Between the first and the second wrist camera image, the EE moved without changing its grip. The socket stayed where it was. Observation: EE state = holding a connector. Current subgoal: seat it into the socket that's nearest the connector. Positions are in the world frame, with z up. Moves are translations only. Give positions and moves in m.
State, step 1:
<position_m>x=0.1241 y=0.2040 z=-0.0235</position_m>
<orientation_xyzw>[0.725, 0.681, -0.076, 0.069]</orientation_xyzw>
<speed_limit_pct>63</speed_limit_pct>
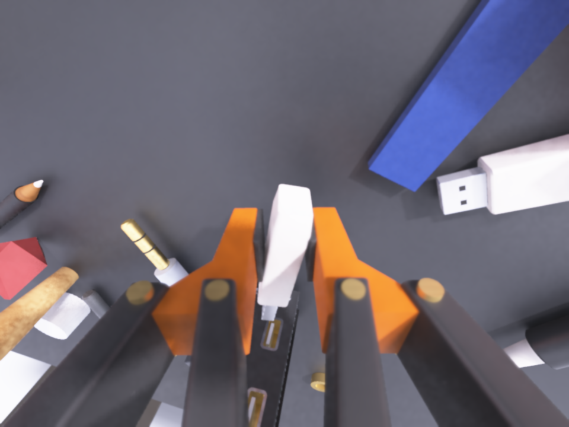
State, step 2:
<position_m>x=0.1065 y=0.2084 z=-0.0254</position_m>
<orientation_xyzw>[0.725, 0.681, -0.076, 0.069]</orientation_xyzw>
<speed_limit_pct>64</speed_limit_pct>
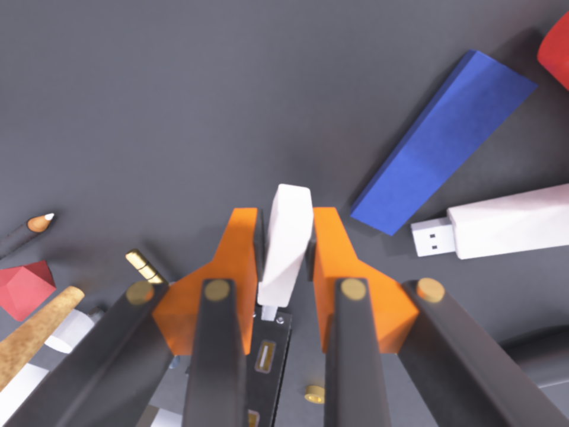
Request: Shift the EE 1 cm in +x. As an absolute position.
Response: x=0.1165 y=0.2084 z=-0.0254
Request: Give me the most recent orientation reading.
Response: [0.725, 0.681, -0.076, 0.069]
